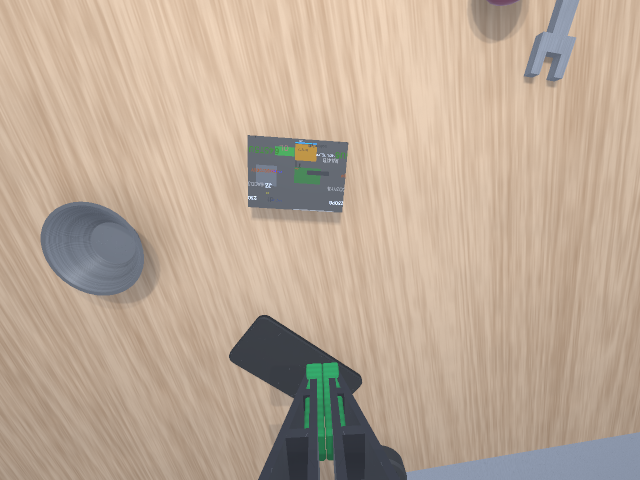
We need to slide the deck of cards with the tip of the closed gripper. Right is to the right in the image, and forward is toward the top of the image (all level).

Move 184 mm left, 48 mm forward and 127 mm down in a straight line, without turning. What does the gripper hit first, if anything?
Nothing
